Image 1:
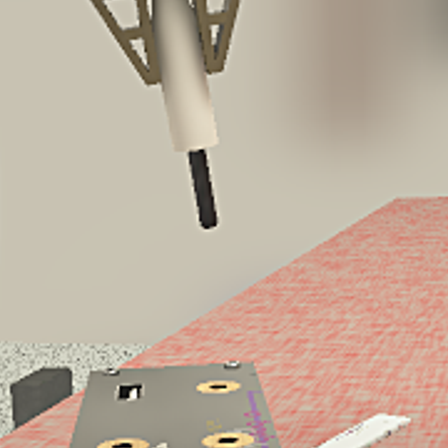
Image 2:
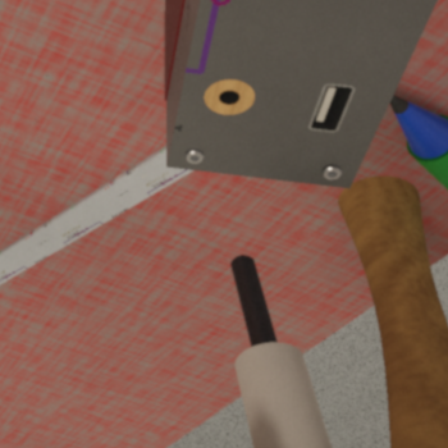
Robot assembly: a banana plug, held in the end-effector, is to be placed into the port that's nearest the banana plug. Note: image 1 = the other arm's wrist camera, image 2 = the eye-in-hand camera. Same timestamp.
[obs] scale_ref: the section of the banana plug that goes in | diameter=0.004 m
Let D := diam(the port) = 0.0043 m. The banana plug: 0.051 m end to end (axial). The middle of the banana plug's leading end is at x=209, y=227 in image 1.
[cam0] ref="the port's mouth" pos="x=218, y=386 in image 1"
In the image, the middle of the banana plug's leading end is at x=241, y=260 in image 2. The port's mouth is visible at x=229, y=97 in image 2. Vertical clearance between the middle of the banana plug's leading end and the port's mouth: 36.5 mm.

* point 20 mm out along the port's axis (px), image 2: x=236, y=174
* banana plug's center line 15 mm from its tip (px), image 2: x=263, y=343
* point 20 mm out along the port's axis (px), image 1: x=214, y=301
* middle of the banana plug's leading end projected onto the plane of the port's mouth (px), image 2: x=227, y=105

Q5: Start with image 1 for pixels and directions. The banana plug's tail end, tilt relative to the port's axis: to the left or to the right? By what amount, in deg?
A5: 7.2° left

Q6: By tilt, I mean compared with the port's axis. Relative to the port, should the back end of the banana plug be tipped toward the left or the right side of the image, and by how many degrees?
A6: Toward the right side, 7.2 degrees
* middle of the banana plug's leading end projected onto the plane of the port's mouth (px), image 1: x=217, y=384

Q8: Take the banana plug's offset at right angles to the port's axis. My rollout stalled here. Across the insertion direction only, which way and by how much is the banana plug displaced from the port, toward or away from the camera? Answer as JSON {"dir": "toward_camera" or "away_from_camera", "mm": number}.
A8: {"dir": "away_from_camera", "mm": 2.3}

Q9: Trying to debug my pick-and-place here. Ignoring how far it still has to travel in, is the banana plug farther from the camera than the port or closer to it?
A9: Farther
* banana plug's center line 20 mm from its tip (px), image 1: x=194, y=137

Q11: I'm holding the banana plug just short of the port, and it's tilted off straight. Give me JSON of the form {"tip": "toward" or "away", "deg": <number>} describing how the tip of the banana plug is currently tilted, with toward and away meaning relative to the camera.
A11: {"tip": "away", "deg": 5.5}

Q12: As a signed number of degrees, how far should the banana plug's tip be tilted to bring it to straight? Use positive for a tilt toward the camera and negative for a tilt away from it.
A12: +5.5°
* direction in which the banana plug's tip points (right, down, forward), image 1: [0.17, 0.92, 0.34]

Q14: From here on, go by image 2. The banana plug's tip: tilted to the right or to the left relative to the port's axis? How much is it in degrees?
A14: 8.4° left

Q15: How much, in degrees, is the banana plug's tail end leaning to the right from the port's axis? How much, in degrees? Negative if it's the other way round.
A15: 8.4
